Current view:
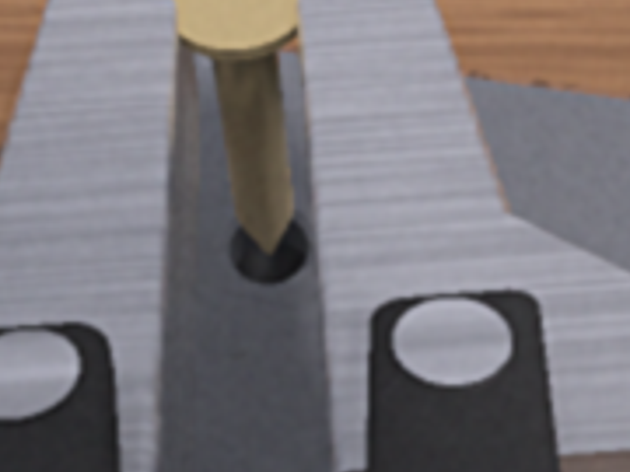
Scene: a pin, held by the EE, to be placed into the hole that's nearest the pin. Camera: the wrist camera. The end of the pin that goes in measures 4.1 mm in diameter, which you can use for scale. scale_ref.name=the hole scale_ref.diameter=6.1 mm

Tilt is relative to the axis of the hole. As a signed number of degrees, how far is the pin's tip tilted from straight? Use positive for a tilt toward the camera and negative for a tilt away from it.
+2°
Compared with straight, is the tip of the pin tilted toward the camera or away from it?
The tip is tilted 2° toward the camera.
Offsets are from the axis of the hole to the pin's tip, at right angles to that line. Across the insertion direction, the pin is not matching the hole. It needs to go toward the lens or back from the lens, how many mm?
Back from the lens, 2.1 mm.
